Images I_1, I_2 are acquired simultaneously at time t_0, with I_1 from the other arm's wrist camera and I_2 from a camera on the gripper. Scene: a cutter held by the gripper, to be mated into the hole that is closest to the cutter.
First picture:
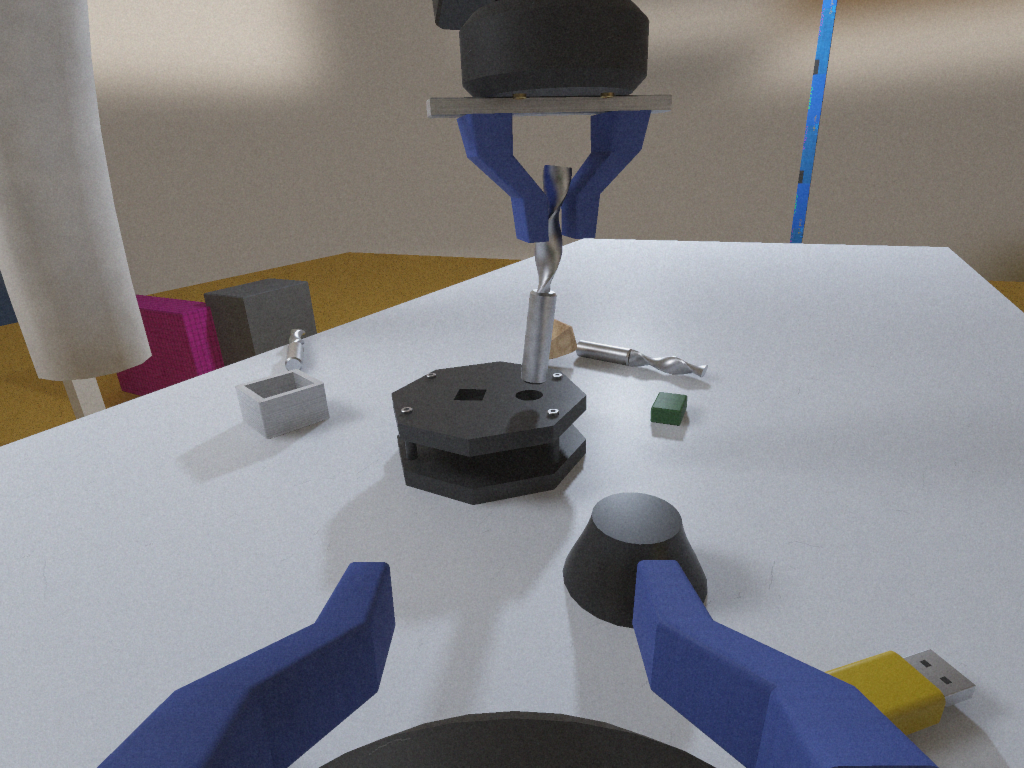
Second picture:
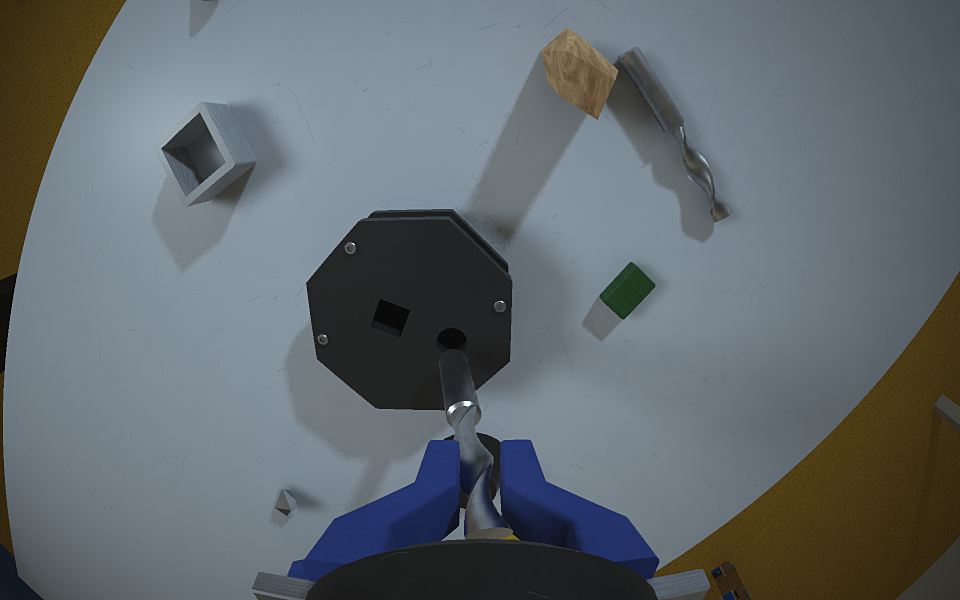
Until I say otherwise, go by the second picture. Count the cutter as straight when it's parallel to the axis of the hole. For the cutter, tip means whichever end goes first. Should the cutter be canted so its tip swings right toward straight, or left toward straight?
Right
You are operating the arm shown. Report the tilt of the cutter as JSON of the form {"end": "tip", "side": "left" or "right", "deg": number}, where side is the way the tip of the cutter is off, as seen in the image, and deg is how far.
{"end": "tip", "side": "left", "deg": 8}
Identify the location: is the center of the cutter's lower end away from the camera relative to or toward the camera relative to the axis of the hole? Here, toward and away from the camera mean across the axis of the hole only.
Away
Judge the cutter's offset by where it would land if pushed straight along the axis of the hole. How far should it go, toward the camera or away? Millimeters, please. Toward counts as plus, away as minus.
+4.3 mm
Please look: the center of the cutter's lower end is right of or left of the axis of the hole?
Right
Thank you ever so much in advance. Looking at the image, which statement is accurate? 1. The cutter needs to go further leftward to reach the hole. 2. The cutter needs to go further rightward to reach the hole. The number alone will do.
1
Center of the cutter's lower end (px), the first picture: [533, 380]
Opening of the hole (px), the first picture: [529, 395]
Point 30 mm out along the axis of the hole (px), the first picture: [527, 332]
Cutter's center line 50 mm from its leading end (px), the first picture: [546, 269]
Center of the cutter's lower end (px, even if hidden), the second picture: [452, 360]
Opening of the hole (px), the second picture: [451, 342]
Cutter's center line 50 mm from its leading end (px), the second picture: [467, 434]
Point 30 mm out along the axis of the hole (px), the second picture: [447, 377]
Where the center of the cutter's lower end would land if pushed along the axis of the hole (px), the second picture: [453, 351]
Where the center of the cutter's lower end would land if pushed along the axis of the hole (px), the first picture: [533, 398]
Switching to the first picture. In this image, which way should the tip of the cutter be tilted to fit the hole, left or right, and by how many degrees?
Right, 8 degrees
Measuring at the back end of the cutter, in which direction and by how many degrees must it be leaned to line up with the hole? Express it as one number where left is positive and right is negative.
+8°
